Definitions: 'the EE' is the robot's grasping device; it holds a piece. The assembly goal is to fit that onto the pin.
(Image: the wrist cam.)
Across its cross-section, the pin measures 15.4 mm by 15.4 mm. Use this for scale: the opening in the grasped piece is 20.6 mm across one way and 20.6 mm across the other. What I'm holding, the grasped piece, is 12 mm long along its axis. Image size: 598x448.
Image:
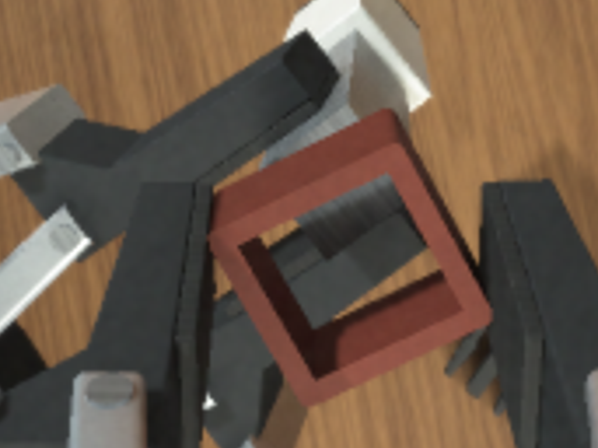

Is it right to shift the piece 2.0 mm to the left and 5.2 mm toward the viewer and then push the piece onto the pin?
Not yet. Tilt the piece's back end 5° to the left and 9° toward the viewer, pivoting on its leading end. Turn it 11° anticlockwise, as seen from its back end. Then make that move, and push it straight on.

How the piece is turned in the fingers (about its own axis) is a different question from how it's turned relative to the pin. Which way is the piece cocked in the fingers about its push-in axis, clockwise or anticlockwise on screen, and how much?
anticlockwise, 27°

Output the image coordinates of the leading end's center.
(346, 233)

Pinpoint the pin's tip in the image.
(337, 183)

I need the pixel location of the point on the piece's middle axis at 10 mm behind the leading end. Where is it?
(350, 271)

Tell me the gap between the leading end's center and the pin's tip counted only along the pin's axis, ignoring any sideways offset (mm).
4.5 mm

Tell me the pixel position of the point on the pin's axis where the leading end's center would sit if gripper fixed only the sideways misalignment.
(335, 192)

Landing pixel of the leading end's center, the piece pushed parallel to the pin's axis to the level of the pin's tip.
(347, 222)

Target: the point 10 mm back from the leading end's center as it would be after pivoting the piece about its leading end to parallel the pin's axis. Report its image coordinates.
(344, 259)
